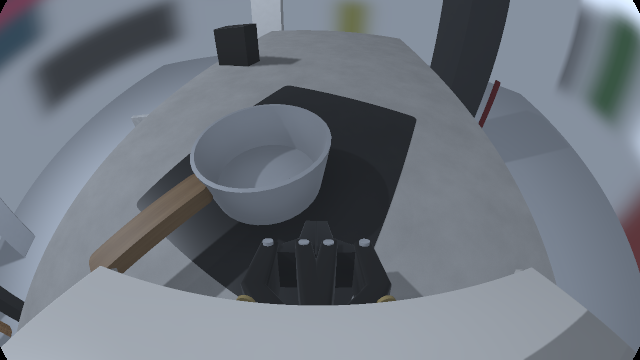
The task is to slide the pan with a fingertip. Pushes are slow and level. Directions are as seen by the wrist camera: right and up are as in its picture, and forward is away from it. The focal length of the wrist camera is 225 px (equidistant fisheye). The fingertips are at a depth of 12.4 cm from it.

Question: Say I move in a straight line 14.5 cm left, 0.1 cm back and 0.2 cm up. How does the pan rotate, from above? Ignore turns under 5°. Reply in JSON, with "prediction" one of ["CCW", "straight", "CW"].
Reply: {"prediction": "CW"}
